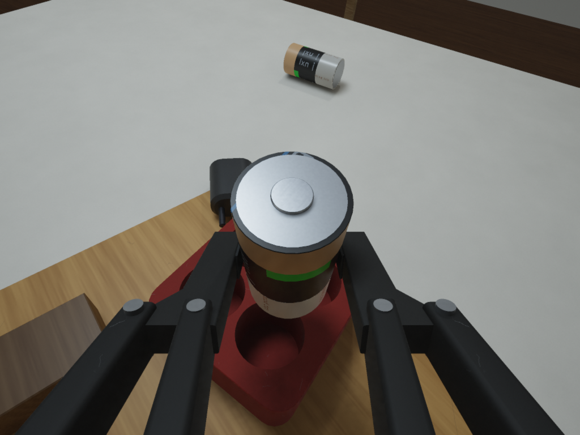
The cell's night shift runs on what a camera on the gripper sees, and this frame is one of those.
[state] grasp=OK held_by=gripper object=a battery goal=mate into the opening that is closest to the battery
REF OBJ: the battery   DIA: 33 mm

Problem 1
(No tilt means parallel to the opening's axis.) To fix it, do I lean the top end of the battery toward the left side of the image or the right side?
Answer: Right side
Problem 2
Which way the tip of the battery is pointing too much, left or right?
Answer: It points too much to the right.
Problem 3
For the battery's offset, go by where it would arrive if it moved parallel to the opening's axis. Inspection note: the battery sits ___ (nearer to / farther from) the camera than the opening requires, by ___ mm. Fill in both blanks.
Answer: Farther from, 10.2 mm
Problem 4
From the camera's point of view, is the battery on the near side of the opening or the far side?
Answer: The far side.
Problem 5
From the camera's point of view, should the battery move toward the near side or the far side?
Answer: Toward the near side.
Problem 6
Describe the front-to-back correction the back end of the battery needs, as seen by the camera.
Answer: Leaning away from the camera
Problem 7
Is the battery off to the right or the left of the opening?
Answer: It's off to the right.
